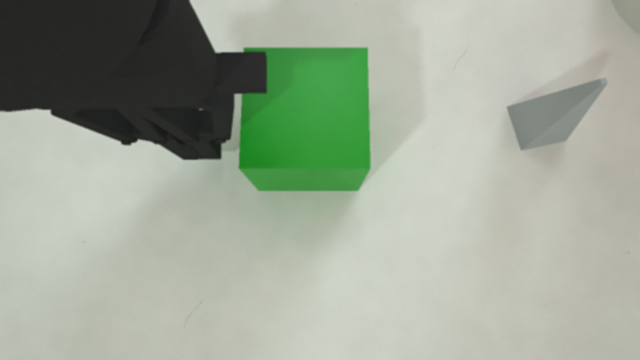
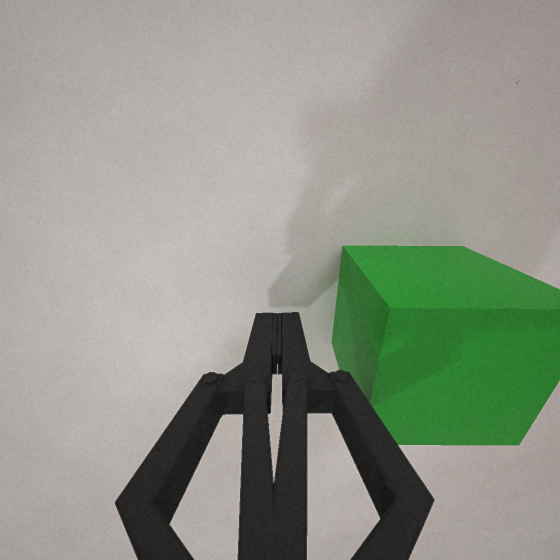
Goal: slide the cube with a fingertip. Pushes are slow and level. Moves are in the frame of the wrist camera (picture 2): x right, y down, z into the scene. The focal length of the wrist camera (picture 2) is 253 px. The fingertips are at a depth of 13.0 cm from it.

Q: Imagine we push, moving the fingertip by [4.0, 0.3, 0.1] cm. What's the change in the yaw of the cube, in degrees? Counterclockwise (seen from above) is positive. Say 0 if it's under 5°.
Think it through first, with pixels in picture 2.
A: The push goes from [277, 321] to [355, 327].
In picture 2, it goes mostly right.
The center of mass is at [418, 332]. Projected to the push's height, it's at [400, 309].
The push's line passes below the center of mass.
Pushing right, below the center of mass, turns it counterclockwise.
Answer: 13

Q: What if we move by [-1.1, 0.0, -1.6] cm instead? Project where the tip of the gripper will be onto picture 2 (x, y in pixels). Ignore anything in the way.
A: [252, 327]
